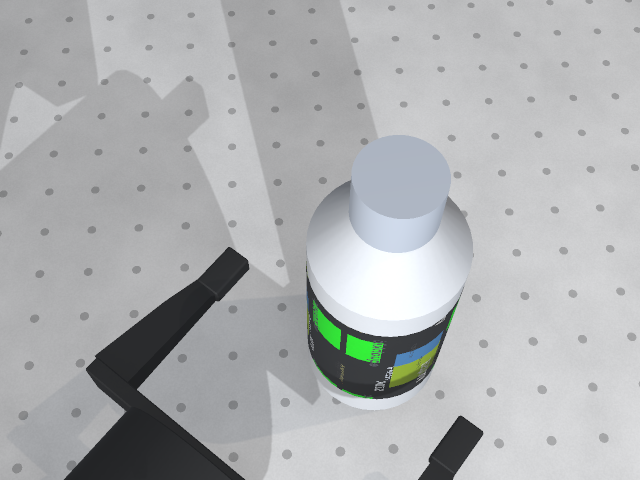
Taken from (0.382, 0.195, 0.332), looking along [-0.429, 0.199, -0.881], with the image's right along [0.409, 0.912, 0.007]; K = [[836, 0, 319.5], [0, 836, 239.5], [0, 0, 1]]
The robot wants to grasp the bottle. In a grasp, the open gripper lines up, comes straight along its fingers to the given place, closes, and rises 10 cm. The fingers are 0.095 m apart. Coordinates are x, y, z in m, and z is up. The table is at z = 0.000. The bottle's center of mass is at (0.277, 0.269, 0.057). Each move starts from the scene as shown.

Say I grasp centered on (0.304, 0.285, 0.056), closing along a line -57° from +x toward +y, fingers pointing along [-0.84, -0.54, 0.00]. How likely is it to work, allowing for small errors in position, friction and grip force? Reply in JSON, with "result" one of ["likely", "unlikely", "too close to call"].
{"result": "unlikely"}

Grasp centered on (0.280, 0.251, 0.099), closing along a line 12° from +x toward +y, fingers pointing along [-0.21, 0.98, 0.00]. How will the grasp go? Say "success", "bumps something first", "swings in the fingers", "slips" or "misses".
slips

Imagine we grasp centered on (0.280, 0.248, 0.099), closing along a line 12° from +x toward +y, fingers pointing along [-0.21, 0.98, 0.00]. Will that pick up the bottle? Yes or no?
No
